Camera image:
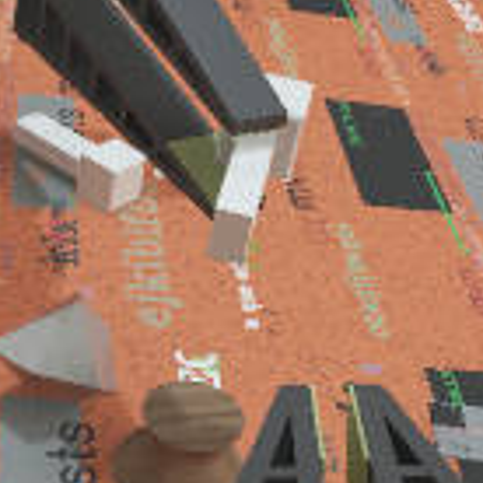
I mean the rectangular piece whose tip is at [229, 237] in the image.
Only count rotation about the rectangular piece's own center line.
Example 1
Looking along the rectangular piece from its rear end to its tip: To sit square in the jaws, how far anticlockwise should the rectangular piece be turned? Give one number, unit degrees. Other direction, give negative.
2
